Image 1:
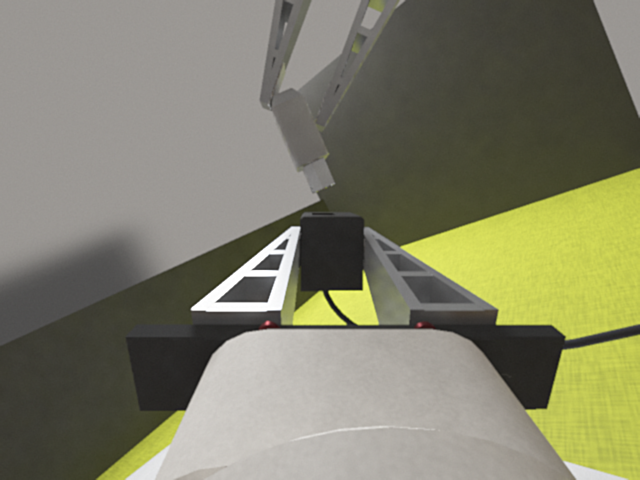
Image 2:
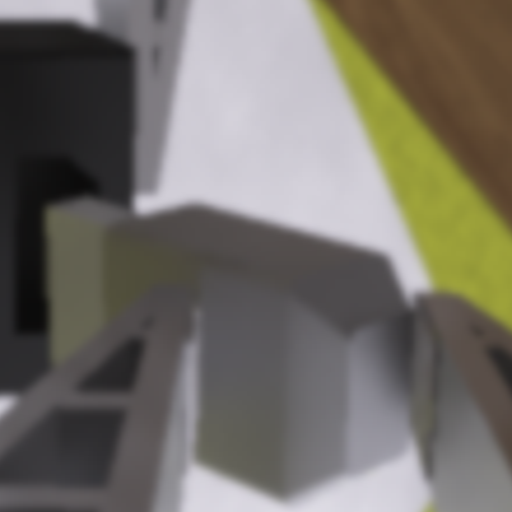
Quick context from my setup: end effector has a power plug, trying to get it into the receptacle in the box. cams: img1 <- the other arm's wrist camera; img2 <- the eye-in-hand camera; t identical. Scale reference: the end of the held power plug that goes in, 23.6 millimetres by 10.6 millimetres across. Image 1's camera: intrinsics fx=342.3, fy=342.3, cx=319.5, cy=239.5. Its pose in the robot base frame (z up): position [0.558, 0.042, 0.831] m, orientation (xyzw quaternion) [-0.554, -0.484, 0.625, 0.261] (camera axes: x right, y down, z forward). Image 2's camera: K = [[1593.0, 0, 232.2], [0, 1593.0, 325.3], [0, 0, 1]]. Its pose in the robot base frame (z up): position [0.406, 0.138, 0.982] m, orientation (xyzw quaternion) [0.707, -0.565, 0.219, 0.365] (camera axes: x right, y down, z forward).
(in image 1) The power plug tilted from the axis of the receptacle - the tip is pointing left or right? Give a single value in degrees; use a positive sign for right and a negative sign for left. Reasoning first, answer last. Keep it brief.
Tip at [322, 189]
30 mm back along its center line: [299, 134]
If it were straight, that would be at [323, 129]
The difference has a component of 23.9 px left
At about 1.98 px/mm, that's 23.9 / 1.98 = 12.1 mm
Its rear end leans asin(12.1 / 30) = 24° that way, so its tip points right
=> 24

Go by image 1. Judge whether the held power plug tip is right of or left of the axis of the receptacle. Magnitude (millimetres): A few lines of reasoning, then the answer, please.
Tip at [322, 189], receptacle at [323, 213]
Gap along the axis ≈ 12.7 mm
Pushed straight in, it lands at [322, 213]
Its miss has a component of 0.3 px left
Scale that way ≈ 1.94 px/mm
Offset = 0.3 / 1.94 = 0.2 mm
=> 0.2 mm left

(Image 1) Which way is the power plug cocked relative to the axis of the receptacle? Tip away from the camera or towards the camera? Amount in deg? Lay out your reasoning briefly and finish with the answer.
If it were straight, the power plug would be seen about 91° from end-on
It's seen about 90° from end-on
Its rear end leans 91 - 90 = 1° towards the camera, so its tip points away from the camera
=> 1° away

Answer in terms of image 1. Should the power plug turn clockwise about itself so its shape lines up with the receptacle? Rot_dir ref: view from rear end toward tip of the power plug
yes

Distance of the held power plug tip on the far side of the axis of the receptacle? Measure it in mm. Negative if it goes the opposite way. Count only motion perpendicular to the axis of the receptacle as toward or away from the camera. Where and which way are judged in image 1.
2.6

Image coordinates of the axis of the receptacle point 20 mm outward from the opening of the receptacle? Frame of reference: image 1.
[323, 174]

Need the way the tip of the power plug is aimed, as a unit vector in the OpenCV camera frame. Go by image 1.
[0.40, 0.91, 0.12]

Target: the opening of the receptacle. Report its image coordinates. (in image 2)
[57, 245]

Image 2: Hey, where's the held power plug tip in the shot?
[82, 290]

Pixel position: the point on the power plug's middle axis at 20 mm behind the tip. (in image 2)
[190, 328]

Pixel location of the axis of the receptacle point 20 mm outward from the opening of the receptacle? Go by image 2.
[98, 286]

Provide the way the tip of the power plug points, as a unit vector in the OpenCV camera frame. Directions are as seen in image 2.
[-0.70, -0.24, 0.68]

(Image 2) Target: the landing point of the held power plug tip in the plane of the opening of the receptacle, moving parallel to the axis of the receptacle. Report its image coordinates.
[57, 264]

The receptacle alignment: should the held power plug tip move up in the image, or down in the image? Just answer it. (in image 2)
up

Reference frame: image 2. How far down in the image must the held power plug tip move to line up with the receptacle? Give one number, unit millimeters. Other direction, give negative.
-2.6
